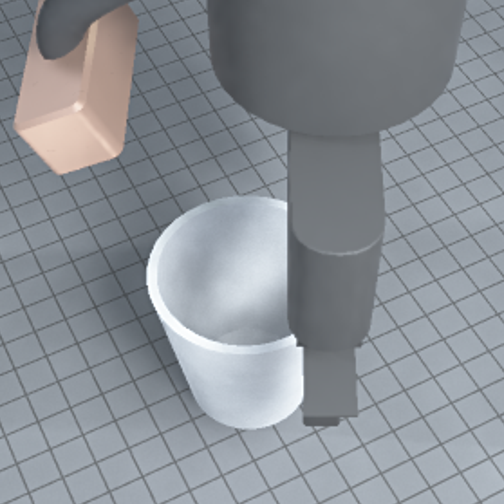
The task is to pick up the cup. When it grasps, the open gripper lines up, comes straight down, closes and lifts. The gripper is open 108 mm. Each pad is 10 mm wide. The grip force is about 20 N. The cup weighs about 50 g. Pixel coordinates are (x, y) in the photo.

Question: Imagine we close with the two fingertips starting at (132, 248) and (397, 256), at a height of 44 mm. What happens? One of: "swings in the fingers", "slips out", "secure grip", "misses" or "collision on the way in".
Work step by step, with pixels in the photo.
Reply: Way in: clear.
The fingers overlap it by 31 mm from their tips.
They meet a corner or a slope.
That's too steep for friction to hold.
Answer: slips out
